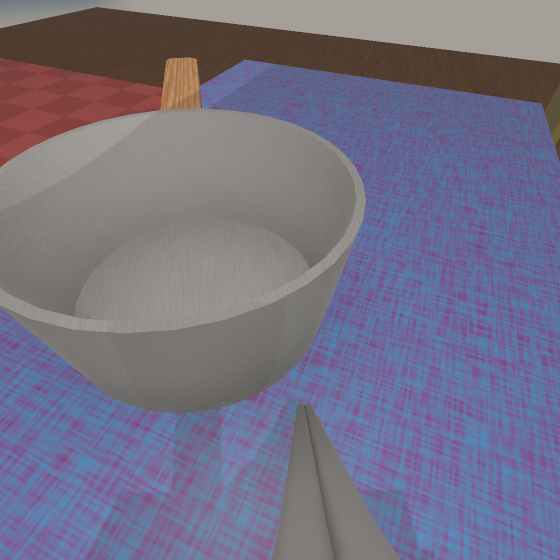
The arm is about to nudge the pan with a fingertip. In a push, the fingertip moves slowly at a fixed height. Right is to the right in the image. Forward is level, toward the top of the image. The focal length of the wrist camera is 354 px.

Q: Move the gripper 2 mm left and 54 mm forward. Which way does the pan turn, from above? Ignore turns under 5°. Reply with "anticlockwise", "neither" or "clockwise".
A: anticlockwise

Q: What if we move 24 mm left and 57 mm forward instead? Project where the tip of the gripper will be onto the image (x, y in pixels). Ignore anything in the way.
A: (246, 295)

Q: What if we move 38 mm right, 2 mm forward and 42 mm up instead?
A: (448, 347)
